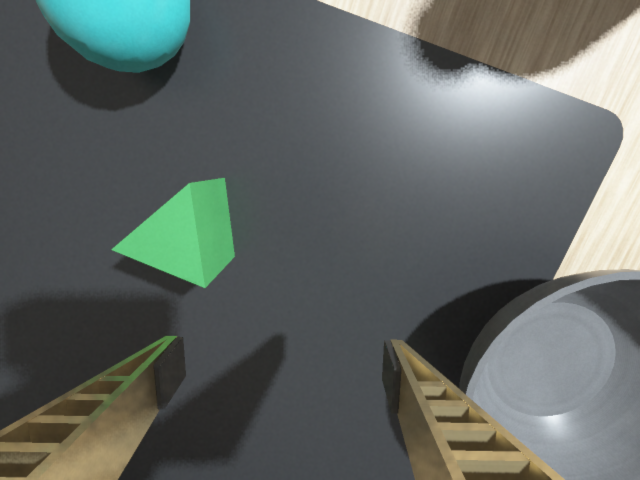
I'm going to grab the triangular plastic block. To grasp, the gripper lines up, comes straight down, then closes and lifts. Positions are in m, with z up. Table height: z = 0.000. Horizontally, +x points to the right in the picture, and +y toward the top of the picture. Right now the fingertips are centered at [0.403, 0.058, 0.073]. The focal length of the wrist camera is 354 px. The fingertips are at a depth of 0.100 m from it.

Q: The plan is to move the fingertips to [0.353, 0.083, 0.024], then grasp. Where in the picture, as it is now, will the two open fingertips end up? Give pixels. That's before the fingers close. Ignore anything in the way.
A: [103, 233] and [241, 235]

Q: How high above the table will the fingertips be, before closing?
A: 0.024 m

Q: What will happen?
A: It's held firmly, and lifts cleanly.
